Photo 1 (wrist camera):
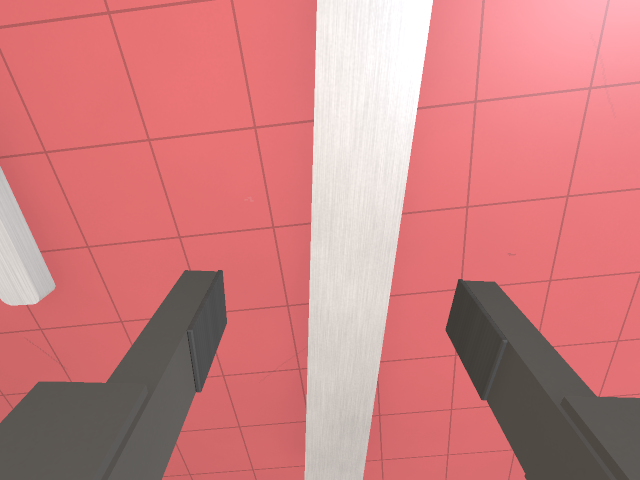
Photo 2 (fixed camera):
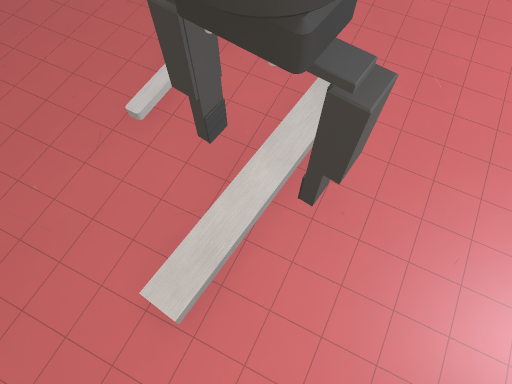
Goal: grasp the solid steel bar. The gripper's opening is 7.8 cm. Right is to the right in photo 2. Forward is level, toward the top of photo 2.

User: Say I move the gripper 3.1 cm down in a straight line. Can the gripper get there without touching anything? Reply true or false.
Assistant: false
